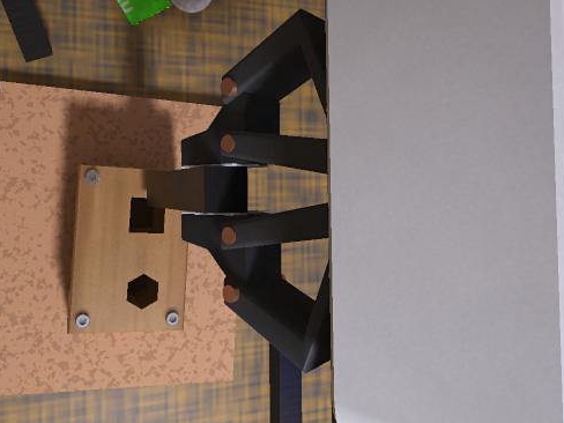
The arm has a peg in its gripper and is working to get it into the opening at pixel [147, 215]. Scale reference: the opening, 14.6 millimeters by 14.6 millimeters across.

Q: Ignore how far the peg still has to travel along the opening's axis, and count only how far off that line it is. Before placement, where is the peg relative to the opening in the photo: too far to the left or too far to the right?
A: It's too far to the right.
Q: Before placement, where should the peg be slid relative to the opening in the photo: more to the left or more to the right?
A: It should be slid more to the left.
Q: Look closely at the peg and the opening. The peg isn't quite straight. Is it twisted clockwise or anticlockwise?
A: anticlockwise
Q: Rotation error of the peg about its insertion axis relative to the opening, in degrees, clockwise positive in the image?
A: -4
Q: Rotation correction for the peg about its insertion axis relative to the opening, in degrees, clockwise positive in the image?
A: +4
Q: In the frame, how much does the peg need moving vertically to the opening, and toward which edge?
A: 10.7 mm, toward the bottom edge
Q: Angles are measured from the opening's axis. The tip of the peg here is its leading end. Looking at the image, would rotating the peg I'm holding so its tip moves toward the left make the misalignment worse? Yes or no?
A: Yes
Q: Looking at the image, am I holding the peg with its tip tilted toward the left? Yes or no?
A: Yes
